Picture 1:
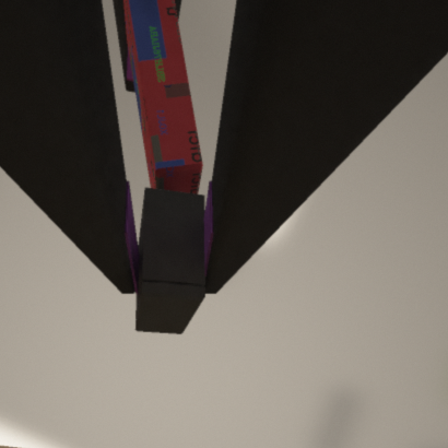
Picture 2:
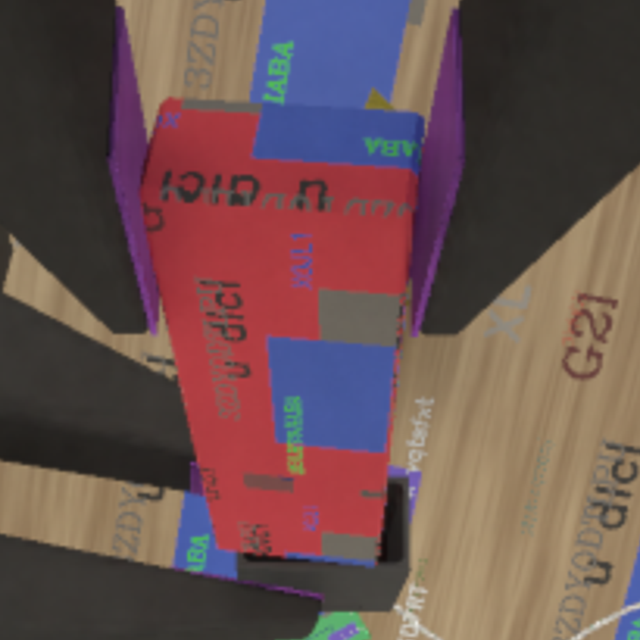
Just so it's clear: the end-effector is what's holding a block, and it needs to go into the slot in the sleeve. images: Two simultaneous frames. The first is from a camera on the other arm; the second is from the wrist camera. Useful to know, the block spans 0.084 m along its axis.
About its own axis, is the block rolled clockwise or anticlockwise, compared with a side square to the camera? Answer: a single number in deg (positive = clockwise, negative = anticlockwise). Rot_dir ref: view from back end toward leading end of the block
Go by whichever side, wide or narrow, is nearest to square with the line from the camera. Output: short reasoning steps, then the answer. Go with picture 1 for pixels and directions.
Across its leading end, its midline runs from (158, 202) to (195, 197)
Square to the camera, that would run from (159, 204) to (195, 195)
So it's rolled about 9° anticlockwise
So: -9
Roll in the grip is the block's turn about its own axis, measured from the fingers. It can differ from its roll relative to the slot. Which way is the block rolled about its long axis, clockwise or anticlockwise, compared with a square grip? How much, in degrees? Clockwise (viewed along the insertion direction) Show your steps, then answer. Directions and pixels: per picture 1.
Across its leading end, its midline runs from (158, 202) to (195, 197)
Square in the fingers, that would run from (159, 200) to (195, 199)
So it's rolled about 8° clockwise
So: clockwise, 8°
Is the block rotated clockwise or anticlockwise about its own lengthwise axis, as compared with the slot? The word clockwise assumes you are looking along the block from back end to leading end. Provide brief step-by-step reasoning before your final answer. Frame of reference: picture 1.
Across its leading end, its midline runs from (158, 202) to (195, 197)
Matched to the slot, that would run from (159, 200) to (195, 199)
So it's rolled about 8° clockwise
So: clockwise
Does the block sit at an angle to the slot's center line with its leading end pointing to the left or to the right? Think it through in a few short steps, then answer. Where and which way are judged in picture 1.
Leading end at (177, 200)
50 mm back along its center line: (156, 73)
If it were straight, that would be at (178, 83)
The difference has a component of 22.0 px to the left
At about 2.64 px/mm, that's 22.0 / 2.64 = 8.3 mm
Its back end leans asin(8.3 / 50) = 10° that way, so its leading end points to the right
So: right
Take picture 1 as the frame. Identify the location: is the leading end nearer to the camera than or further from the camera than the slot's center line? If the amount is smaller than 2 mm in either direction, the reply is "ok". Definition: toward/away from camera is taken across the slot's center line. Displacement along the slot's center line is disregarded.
nearer
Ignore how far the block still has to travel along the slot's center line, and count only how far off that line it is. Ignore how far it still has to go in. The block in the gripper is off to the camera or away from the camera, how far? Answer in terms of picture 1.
To the camera, 4.0 mm.
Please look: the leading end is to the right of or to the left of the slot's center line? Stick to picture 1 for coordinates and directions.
right
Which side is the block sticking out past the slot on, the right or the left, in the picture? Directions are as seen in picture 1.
right
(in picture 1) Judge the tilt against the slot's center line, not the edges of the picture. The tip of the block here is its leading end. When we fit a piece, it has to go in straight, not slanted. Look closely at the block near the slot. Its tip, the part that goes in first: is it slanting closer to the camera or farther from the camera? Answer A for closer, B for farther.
B
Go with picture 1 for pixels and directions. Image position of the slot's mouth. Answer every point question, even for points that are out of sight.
(167, 224)
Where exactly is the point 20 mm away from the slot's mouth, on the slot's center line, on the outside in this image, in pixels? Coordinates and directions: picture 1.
(167, 176)
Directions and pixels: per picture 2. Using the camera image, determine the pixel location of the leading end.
(301, 524)
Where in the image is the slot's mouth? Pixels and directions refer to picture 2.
(323, 521)
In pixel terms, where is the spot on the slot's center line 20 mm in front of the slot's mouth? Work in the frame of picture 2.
(328, 484)
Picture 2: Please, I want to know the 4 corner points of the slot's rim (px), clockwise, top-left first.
(244, 480), (403, 481), (405, 563), (242, 561)
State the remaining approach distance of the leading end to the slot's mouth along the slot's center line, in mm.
6.9 mm
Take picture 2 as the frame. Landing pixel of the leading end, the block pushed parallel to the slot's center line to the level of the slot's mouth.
(300, 535)
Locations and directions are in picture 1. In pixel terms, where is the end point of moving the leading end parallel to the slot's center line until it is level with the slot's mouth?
(177, 217)
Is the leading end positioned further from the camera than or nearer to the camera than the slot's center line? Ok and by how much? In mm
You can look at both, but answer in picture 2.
nearer, 3.4 mm
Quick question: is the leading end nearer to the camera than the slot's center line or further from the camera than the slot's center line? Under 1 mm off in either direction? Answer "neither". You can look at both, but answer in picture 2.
nearer
